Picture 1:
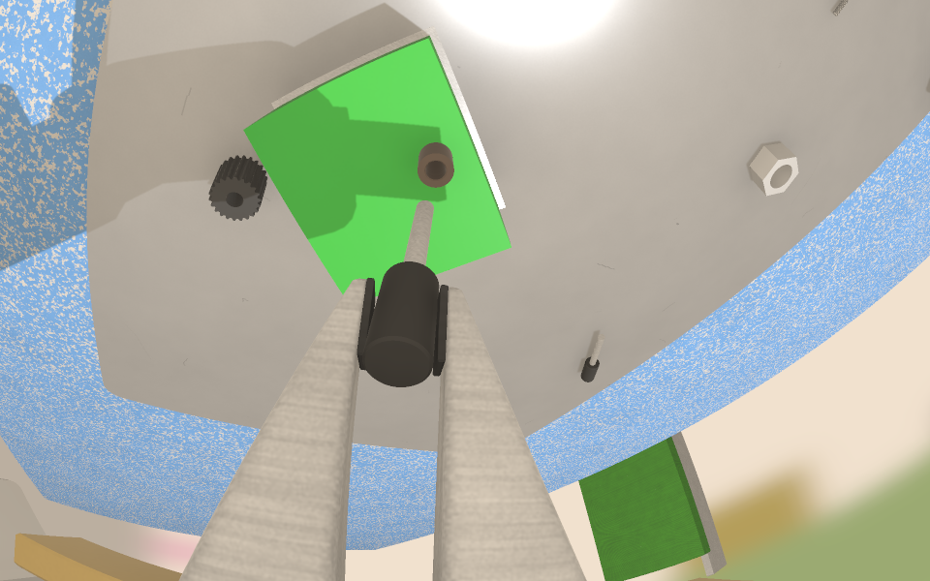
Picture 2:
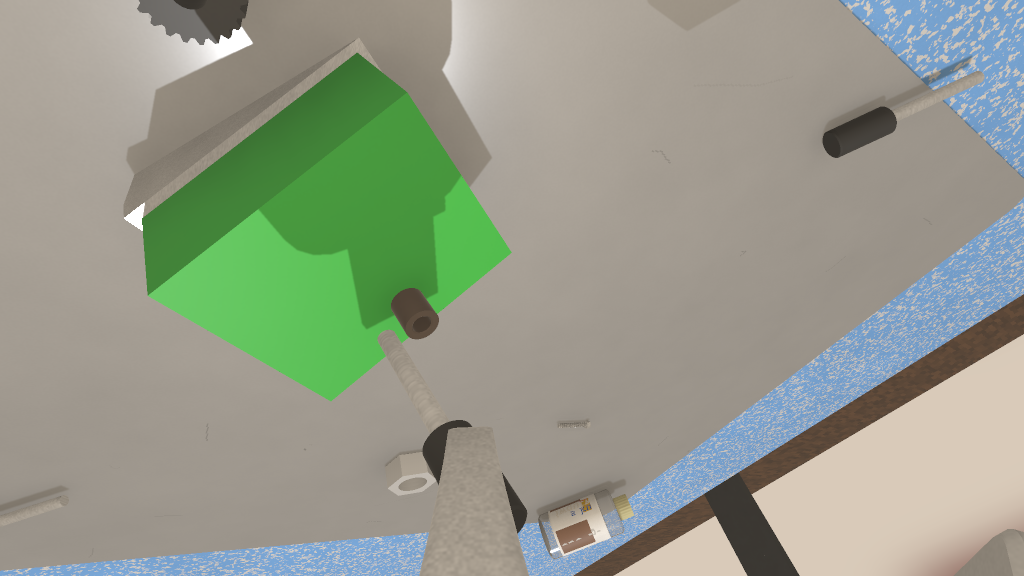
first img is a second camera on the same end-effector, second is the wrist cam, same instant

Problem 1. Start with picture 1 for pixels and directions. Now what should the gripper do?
Swing the gripped round peg's rear end 4° to the right, pivoting on its tip. Move the gripped round peg 2.8 mm to the right and 10.4 mm nearer to the camera. Then guide it straight in.
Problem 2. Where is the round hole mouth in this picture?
(435, 170)
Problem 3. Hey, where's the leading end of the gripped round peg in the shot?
(425, 208)
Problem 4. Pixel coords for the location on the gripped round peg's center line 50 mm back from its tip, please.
(404, 323)
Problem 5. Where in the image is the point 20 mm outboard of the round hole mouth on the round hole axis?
(436, 199)
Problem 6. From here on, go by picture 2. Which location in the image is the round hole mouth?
(422, 325)
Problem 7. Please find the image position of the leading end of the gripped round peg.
(386, 337)
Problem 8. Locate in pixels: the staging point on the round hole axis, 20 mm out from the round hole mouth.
(454, 373)
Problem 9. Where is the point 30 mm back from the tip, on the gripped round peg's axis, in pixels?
(432, 415)
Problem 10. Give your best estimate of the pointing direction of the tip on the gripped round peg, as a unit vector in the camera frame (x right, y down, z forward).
[-0.51, -0.50, 0.70]
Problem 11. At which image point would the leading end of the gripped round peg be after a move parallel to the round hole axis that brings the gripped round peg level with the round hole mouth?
(384, 333)
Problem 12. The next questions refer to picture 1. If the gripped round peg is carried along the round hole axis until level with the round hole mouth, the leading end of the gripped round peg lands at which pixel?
(425, 205)
